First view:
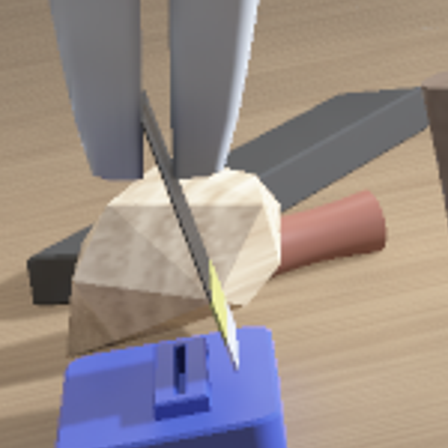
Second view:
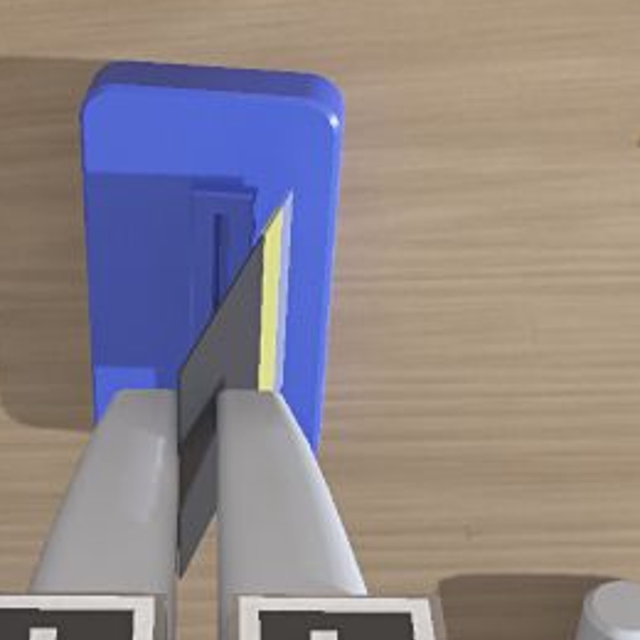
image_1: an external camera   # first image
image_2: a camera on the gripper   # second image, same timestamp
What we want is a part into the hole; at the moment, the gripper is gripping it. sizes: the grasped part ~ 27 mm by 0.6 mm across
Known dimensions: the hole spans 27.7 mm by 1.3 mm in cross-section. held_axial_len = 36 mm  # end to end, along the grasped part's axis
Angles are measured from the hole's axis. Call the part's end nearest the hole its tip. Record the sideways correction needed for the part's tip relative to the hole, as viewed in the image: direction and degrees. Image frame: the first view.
Left, 11°
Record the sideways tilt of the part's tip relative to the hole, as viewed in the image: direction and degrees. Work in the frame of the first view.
Right, 11°
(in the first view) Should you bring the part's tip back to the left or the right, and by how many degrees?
The left, 11°
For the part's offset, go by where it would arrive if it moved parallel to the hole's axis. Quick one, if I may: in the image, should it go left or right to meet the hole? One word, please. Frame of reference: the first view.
left
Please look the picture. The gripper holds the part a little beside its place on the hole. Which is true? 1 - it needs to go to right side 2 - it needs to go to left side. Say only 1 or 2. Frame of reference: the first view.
2
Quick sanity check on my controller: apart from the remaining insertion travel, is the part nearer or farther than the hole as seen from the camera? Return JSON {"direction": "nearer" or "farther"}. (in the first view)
{"direction": "farther"}
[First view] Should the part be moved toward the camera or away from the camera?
toward the camera
